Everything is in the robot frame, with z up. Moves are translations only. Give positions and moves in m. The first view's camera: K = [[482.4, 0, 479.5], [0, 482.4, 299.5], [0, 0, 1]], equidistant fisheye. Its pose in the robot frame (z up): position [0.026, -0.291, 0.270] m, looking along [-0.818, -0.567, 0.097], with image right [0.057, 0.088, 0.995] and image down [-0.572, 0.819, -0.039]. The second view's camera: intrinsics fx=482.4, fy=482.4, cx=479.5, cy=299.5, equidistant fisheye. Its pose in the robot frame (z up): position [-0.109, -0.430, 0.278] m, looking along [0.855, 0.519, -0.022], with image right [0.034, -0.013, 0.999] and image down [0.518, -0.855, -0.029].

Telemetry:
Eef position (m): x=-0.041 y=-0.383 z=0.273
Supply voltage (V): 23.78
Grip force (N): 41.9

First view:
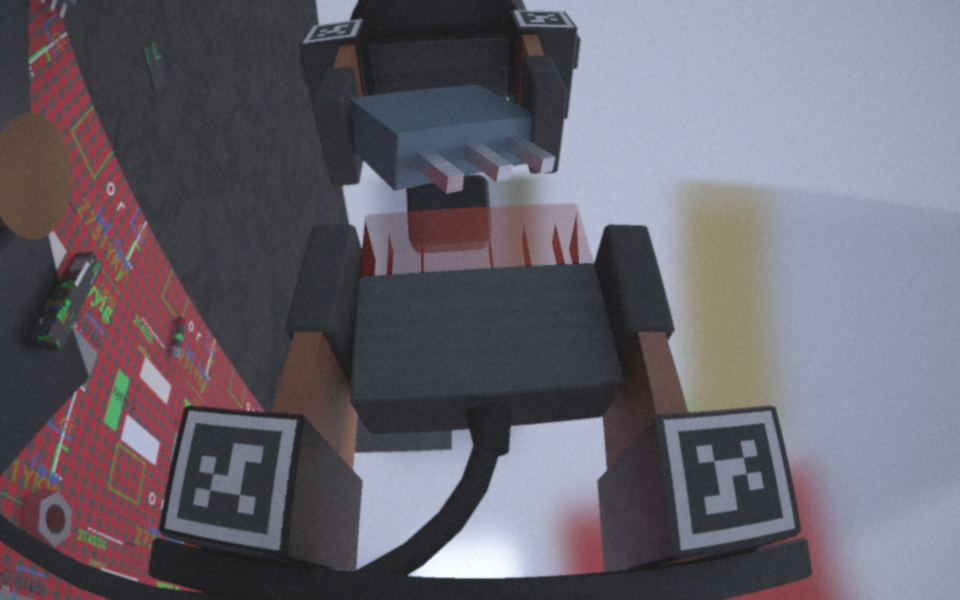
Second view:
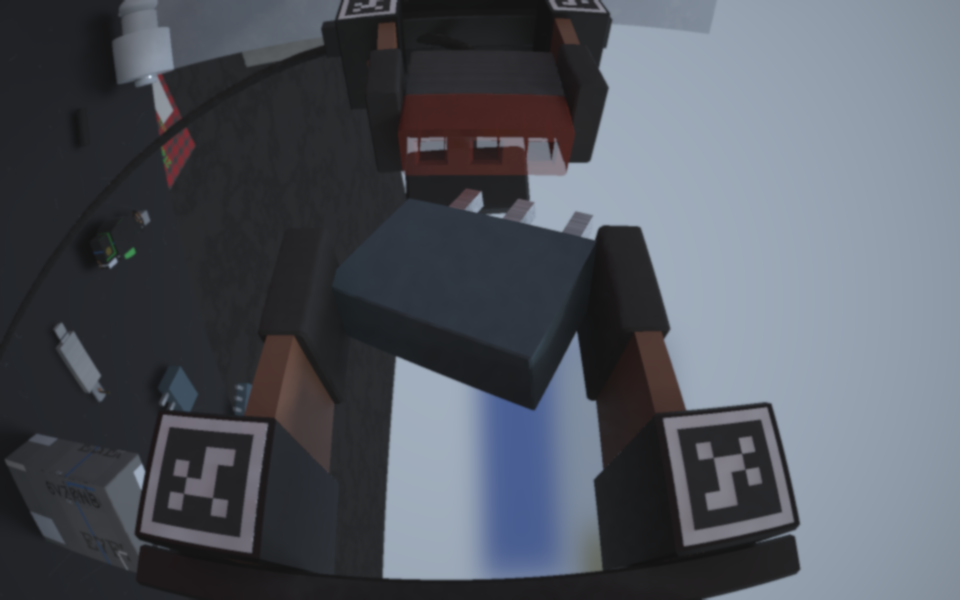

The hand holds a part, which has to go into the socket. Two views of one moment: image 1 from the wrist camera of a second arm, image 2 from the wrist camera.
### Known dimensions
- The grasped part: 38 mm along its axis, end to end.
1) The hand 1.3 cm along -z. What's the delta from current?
x=0.000 y=0.000 z=-0.013

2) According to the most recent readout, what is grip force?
41.9 N
